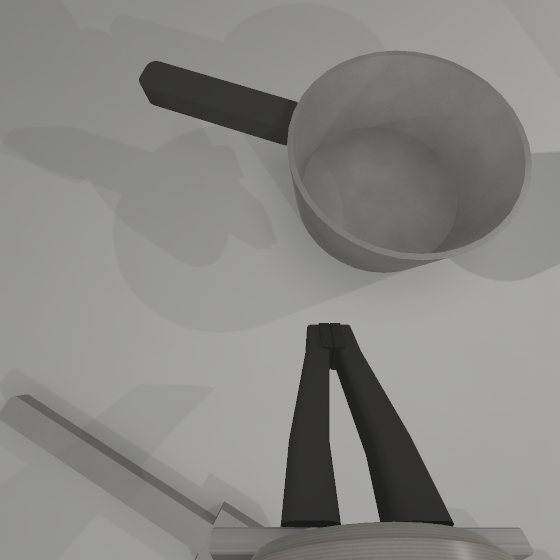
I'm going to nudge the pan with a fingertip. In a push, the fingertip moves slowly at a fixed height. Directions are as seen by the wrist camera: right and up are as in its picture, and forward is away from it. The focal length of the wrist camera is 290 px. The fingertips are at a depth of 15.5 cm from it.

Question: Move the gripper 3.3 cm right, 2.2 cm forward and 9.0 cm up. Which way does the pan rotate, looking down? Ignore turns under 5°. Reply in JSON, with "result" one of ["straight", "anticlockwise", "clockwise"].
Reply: {"result": "straight"}

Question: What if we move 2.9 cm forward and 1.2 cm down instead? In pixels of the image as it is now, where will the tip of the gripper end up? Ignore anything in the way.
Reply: (320, 344)

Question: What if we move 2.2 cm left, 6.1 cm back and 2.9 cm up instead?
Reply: (291, 280)
